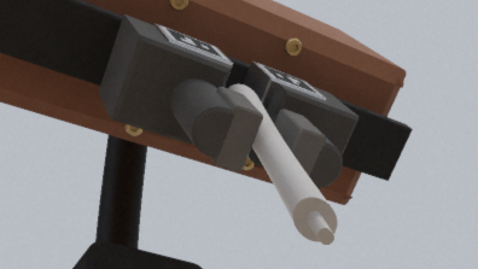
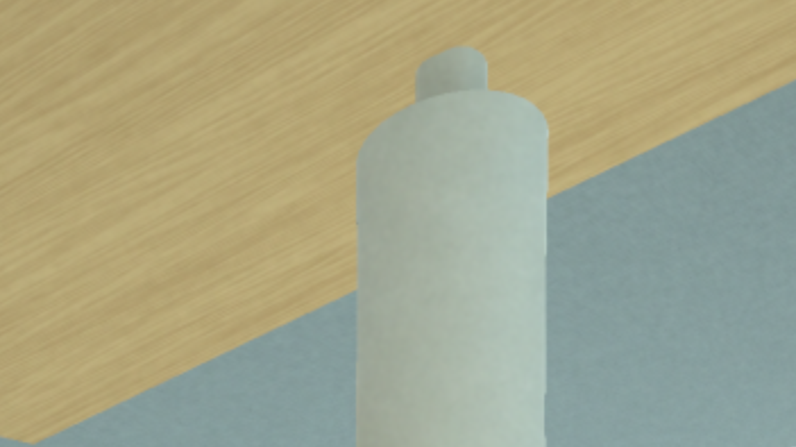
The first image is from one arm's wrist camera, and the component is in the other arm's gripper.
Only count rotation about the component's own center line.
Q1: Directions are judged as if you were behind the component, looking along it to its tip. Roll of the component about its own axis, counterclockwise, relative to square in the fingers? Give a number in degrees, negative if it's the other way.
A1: 32
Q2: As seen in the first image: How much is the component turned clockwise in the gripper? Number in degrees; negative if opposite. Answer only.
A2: 32
